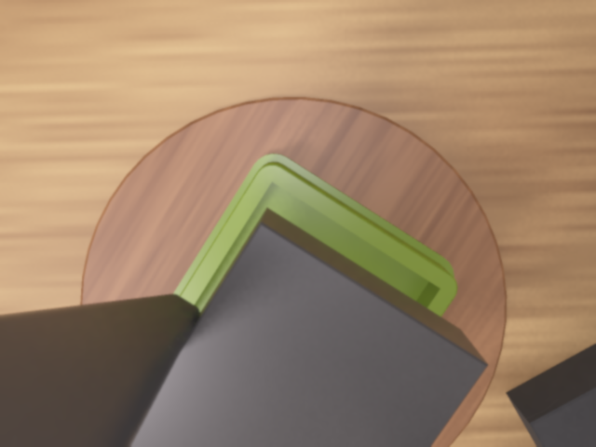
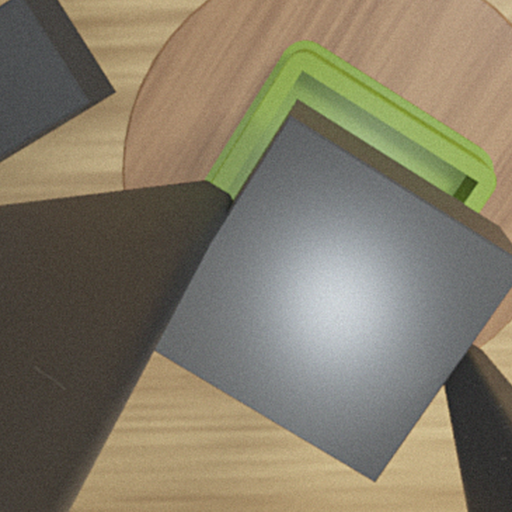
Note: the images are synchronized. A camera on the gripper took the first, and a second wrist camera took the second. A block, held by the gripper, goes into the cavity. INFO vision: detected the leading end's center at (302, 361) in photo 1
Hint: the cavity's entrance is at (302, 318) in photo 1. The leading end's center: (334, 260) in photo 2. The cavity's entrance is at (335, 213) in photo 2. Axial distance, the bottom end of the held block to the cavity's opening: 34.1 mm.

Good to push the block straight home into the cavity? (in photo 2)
Yes. It's lined up and straight, so push it straight in.

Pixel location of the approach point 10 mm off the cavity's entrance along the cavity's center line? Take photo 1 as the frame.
(303, 329)

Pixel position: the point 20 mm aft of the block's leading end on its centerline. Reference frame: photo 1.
(302, 398)

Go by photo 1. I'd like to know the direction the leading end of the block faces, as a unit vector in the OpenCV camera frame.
[0.01, -0.14, 0.99]

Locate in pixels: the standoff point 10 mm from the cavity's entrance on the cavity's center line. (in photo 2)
(334, 225)

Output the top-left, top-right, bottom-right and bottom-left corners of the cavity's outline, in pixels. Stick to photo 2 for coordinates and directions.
(302, 70), (478, 182), (365, 348), (193, 243)

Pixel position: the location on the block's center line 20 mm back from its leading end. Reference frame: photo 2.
(334, 299)

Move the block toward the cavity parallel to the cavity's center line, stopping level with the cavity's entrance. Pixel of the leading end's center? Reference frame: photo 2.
(335, 213)

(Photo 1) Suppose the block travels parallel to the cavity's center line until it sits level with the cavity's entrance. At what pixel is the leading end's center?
(302, 317)

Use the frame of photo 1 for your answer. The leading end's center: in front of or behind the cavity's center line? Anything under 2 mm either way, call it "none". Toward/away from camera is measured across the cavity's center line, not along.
none
